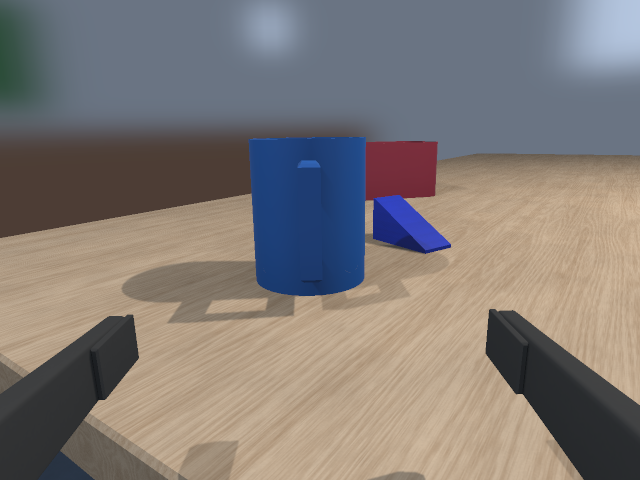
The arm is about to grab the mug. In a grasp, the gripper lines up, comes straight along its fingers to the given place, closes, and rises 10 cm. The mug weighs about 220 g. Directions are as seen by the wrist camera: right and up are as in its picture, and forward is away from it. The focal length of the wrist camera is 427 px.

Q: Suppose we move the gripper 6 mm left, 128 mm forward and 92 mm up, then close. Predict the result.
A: It slips out as the fingers close.

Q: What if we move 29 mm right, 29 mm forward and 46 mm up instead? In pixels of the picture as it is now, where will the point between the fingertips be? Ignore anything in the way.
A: (393, 188)

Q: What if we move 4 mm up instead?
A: (311, 321)

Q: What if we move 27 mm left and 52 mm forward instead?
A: (249, 306)

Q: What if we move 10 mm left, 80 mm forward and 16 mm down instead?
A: (293, 330)

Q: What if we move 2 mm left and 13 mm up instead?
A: (306, 289)

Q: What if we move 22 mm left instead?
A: (236, 333)

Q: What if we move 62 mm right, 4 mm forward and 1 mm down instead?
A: (515, 335)
